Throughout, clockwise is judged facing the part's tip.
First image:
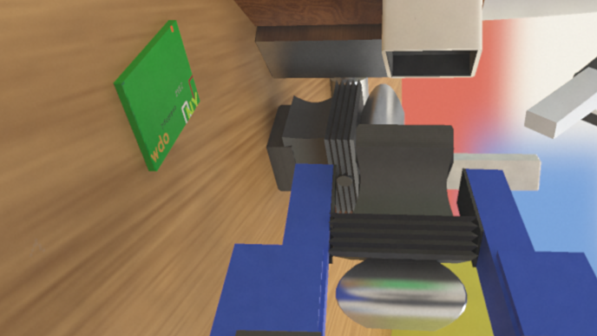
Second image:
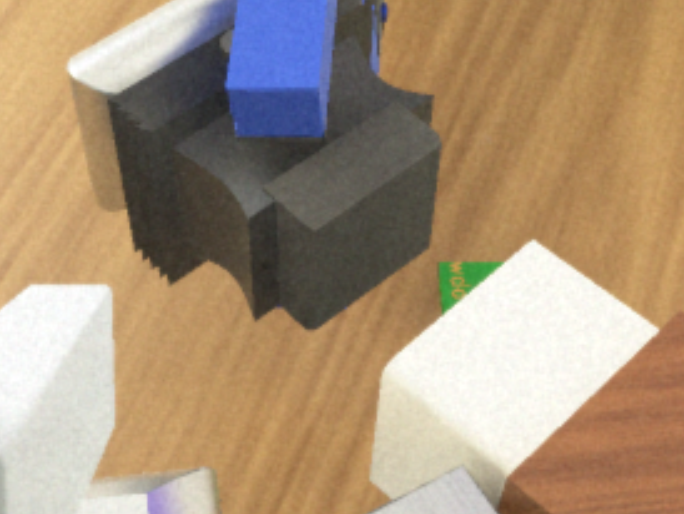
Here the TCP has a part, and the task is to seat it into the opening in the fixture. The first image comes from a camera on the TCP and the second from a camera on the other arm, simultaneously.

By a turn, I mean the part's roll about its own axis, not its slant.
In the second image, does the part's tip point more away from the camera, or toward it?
toward
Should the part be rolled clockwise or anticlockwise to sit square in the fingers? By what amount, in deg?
7 degrees anticlockwise
